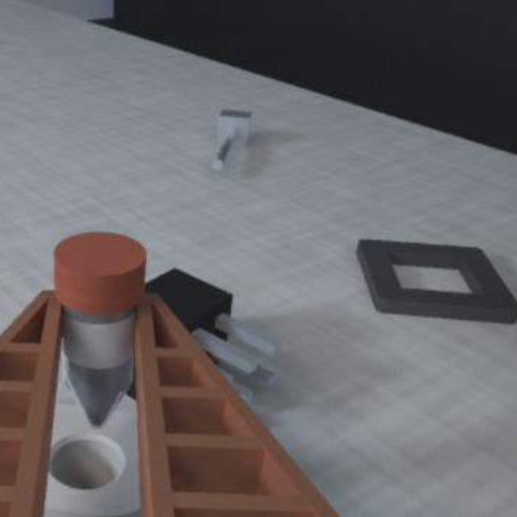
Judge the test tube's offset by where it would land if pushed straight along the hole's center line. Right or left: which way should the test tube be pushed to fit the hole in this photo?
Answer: It should be pushed to the left.

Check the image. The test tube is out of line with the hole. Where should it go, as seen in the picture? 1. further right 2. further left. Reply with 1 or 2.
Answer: 2

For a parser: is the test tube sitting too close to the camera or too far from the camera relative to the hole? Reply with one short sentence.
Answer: It is too far from the camera.

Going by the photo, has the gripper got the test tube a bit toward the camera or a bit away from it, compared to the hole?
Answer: A bit away from the camera, 3 mm.

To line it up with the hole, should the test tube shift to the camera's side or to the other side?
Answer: the camera's side
